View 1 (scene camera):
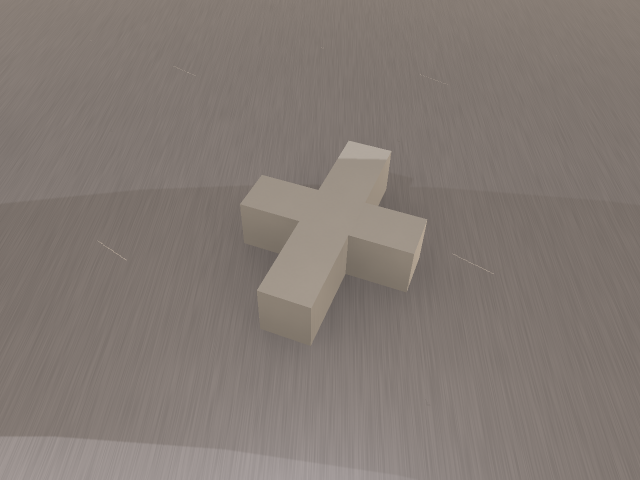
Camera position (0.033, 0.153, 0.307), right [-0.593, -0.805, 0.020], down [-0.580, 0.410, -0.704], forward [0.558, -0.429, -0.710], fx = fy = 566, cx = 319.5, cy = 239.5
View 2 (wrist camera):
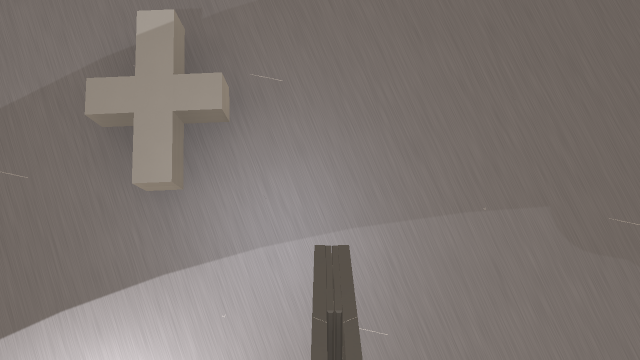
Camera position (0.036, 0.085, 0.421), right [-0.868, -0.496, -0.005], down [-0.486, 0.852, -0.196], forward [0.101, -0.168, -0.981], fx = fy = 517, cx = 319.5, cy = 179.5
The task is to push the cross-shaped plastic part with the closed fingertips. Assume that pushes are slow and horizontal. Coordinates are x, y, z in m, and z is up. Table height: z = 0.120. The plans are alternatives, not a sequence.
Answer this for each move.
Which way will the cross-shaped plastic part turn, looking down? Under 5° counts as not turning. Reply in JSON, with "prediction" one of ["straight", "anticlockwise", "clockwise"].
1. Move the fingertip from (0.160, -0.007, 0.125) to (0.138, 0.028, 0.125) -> {"prediction": "clockwise"}
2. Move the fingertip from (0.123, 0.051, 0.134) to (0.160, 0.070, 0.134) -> {"prediction": "clockwise"}
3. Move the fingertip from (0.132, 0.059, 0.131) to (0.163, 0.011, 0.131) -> {"prediction": "anticlockwise"}
